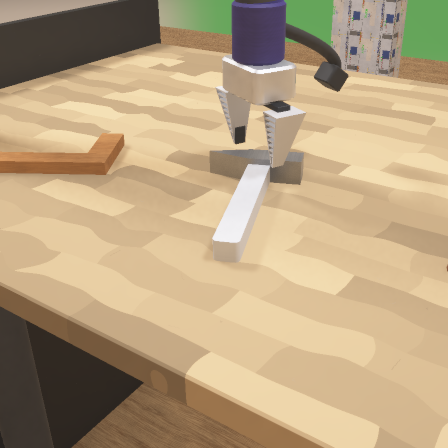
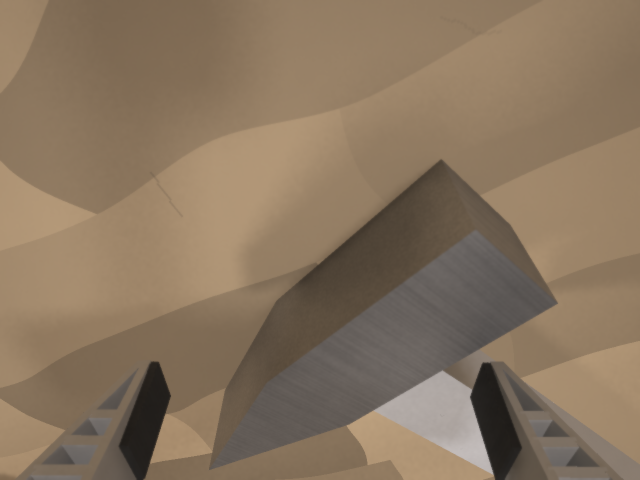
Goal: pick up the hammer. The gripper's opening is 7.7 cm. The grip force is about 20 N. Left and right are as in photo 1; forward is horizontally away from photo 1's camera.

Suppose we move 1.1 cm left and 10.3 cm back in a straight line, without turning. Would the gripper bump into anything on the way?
Yes.
